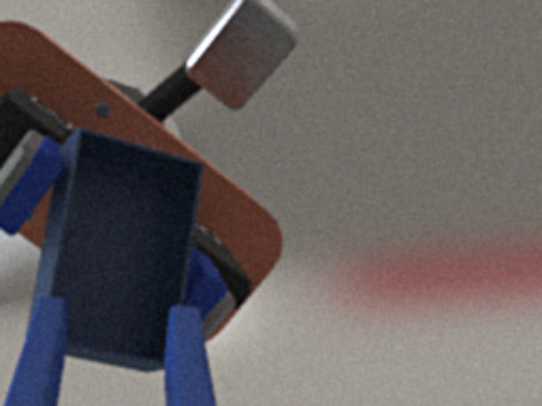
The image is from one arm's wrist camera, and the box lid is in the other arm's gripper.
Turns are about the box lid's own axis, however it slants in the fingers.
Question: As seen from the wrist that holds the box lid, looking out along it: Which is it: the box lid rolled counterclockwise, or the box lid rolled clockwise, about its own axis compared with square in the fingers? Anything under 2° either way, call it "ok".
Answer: clockwise
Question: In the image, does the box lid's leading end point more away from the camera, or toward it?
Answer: toward
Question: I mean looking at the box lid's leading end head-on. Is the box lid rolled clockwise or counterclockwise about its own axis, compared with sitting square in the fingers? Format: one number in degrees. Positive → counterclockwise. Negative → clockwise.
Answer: 23
